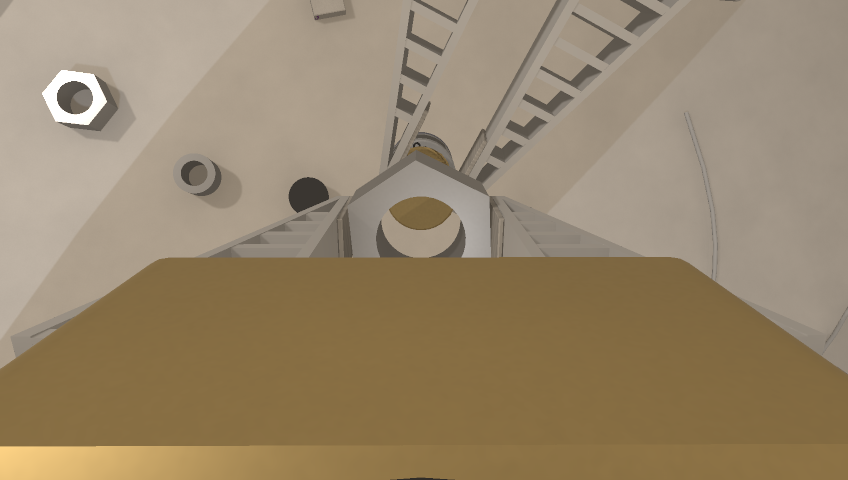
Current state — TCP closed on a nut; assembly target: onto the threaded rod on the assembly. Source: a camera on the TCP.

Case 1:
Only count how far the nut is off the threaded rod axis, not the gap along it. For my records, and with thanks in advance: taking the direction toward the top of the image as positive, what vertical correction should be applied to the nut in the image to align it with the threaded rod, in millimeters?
+5.7 mm
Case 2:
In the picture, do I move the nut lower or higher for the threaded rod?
Move it higher in the picture.
